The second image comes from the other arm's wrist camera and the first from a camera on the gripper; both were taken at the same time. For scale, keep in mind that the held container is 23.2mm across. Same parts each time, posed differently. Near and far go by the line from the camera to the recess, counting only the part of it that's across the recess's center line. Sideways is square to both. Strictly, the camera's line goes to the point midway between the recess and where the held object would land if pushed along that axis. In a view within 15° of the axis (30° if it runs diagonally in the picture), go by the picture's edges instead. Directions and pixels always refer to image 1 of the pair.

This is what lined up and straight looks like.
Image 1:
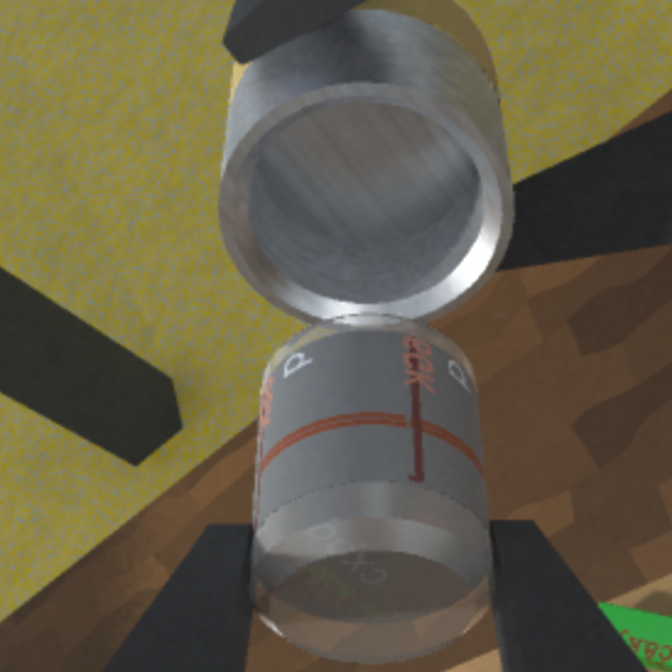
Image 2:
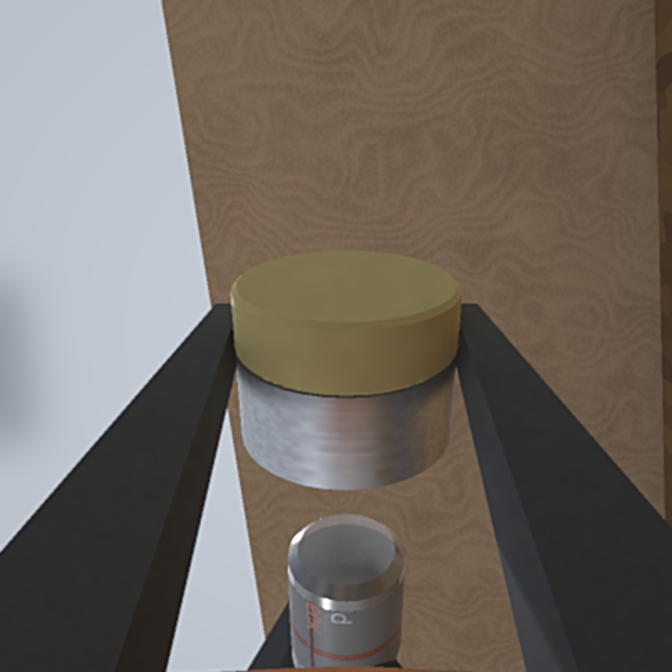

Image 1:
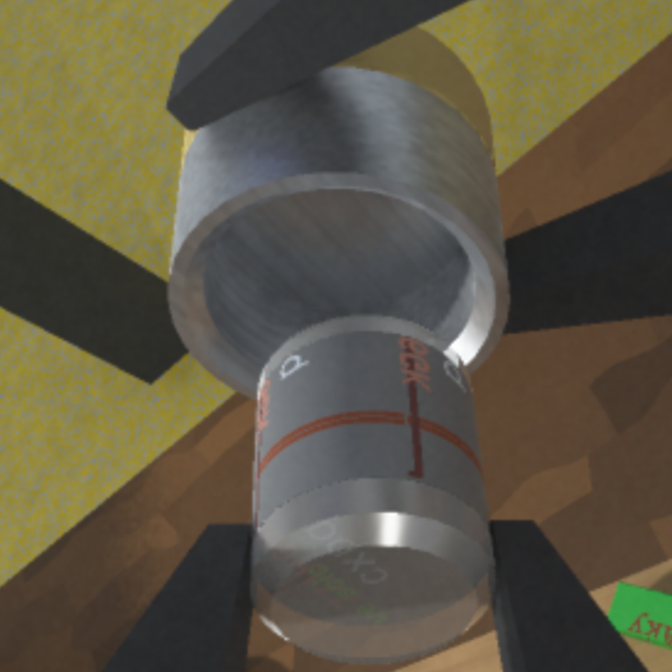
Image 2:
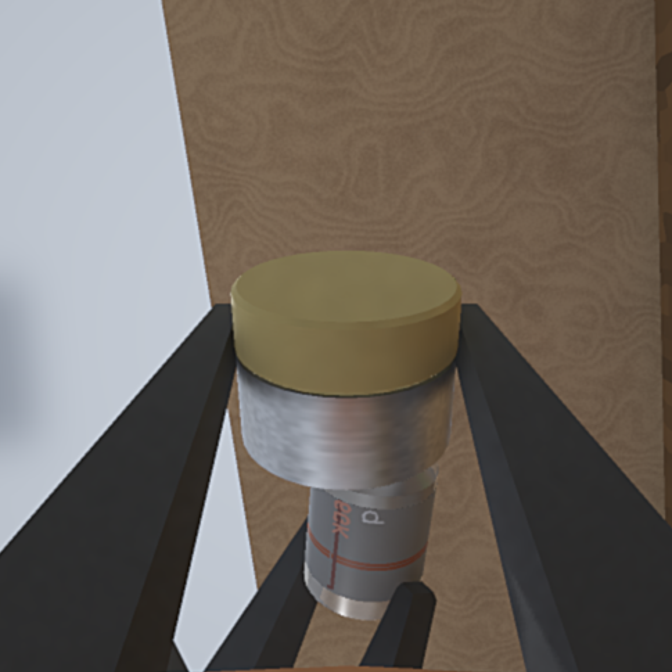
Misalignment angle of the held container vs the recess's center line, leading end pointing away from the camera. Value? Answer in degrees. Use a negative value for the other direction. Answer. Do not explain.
7
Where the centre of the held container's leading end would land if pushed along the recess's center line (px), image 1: x=364, y=343

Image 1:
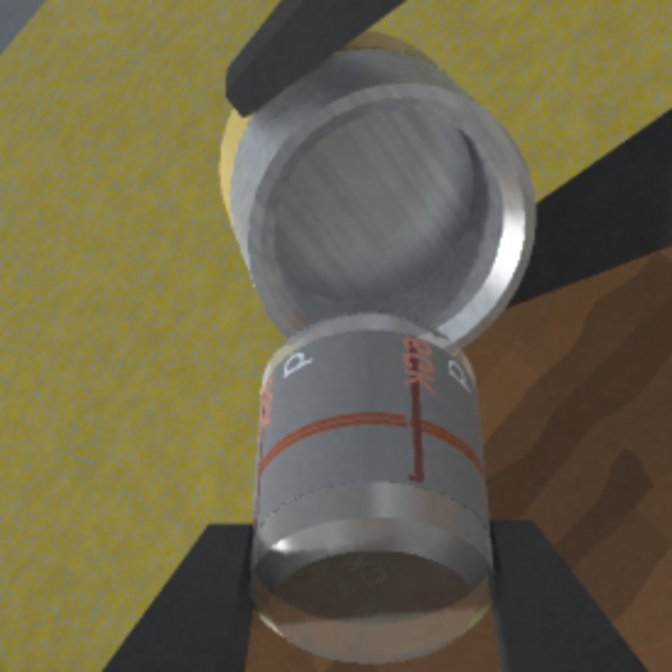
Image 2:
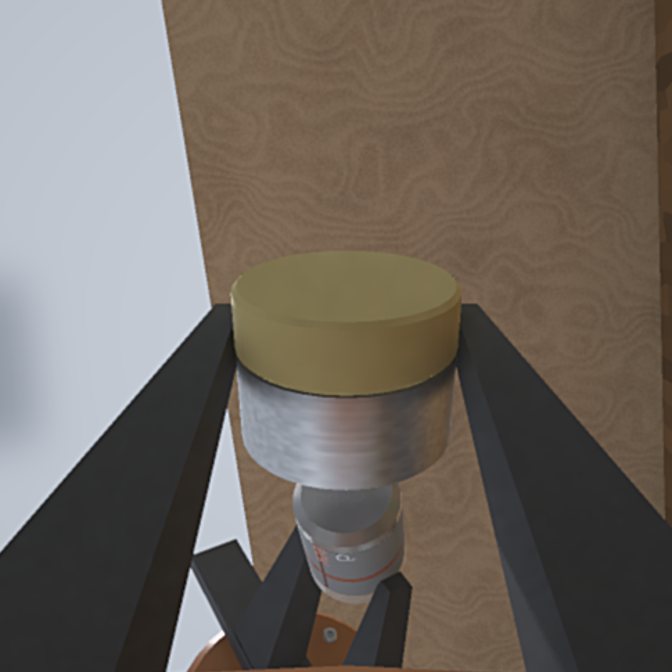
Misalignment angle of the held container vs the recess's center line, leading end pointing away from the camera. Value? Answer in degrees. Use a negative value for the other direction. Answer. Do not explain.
-9
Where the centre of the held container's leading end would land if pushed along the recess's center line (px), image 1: x=327, y=294

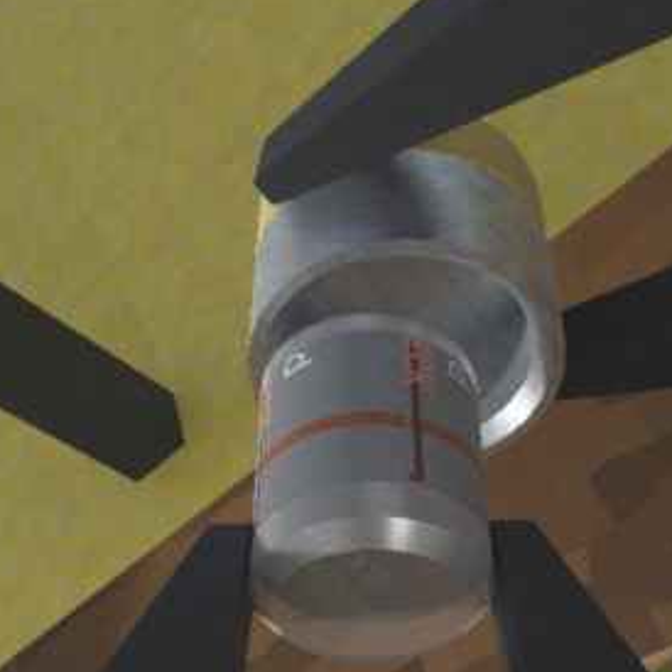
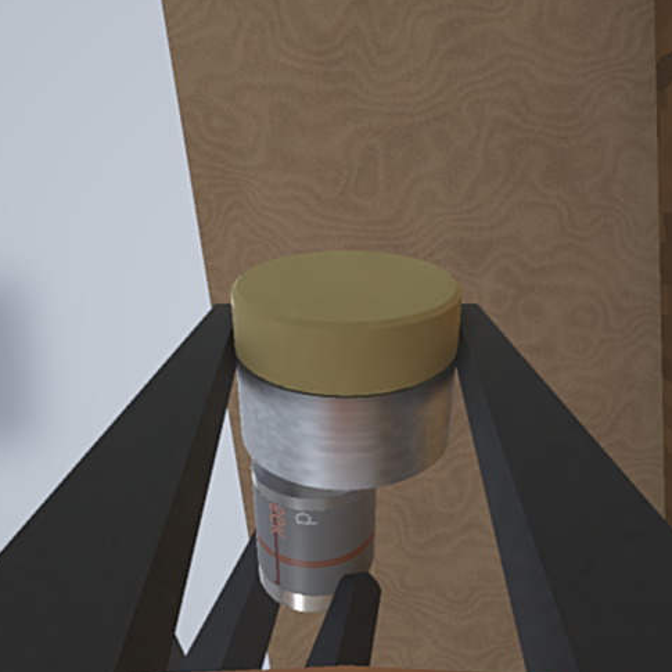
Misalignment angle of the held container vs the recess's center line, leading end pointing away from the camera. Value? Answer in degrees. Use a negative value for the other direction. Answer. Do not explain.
0
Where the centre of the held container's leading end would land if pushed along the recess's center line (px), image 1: x=368, y=343

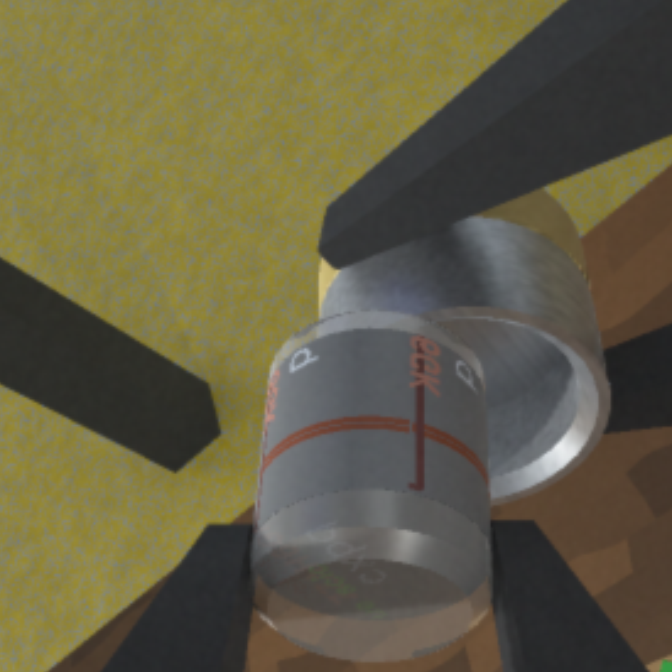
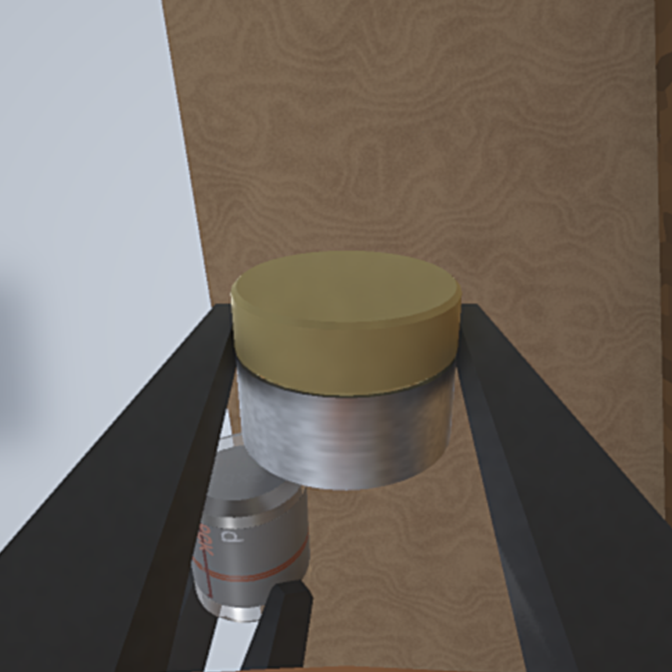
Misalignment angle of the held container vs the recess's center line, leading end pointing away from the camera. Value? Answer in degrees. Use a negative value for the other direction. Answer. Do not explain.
-2
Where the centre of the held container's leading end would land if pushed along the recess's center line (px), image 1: x=376, y=324

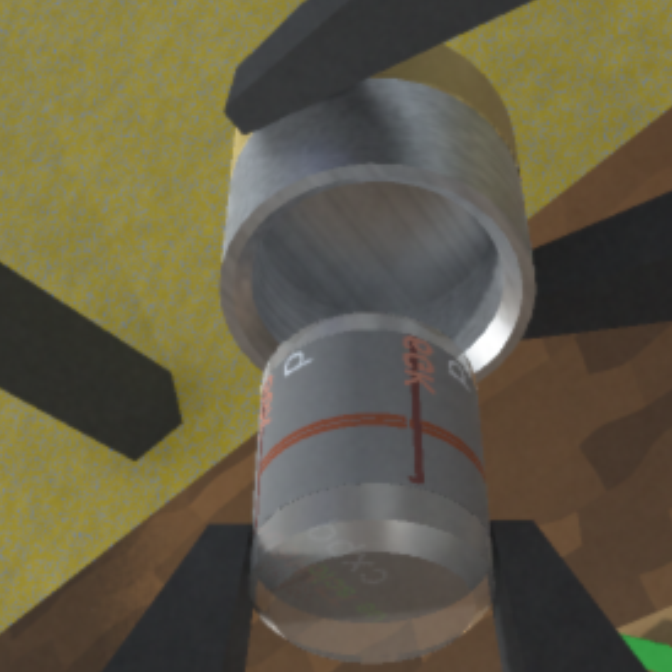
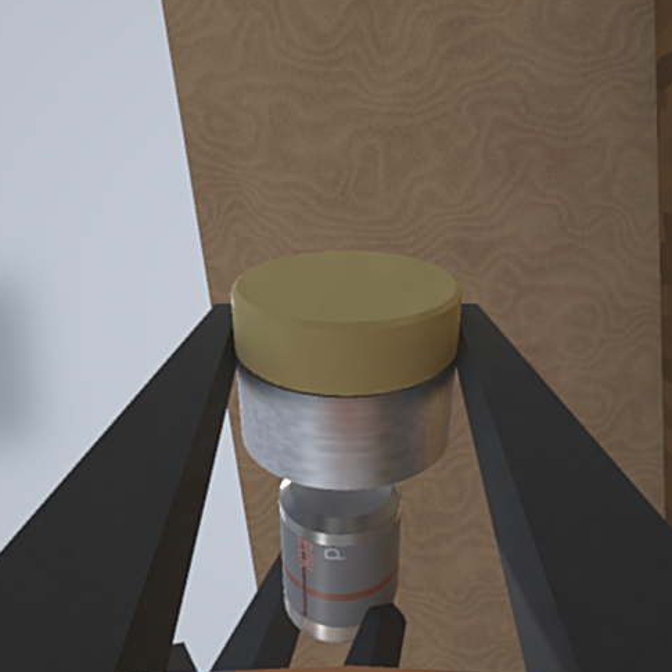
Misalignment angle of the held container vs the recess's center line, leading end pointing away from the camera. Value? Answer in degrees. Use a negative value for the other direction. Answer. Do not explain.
0
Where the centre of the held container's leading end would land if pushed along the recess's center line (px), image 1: x=368, y=298
